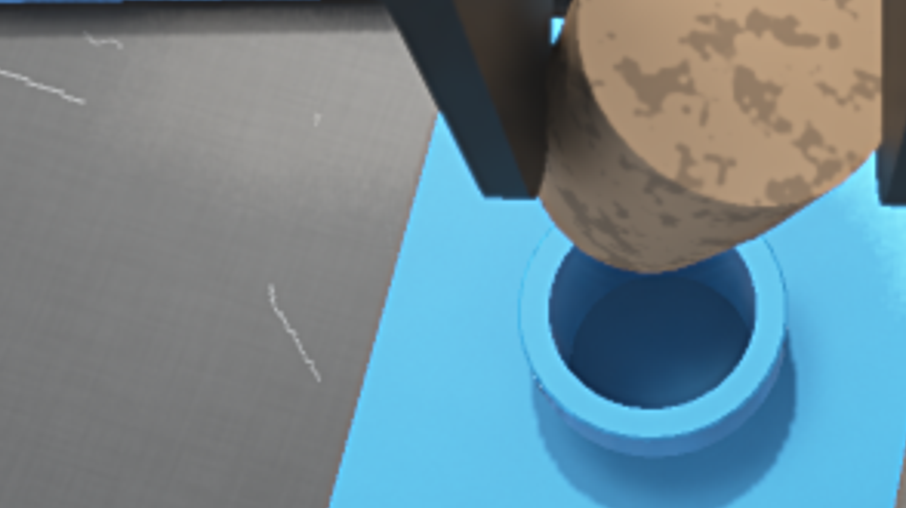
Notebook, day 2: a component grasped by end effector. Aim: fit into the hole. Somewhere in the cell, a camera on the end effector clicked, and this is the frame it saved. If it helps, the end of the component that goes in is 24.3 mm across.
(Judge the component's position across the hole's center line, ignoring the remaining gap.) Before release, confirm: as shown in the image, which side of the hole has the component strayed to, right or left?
Right
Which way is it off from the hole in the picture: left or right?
Right
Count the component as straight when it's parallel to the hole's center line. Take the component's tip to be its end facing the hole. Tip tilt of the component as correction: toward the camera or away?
As correction, the tip should be tilted 4° toward the camera.
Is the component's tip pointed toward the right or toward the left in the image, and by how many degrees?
Toward the left, 20°
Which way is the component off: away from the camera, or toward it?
toward
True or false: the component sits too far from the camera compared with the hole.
False
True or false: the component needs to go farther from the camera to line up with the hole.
True
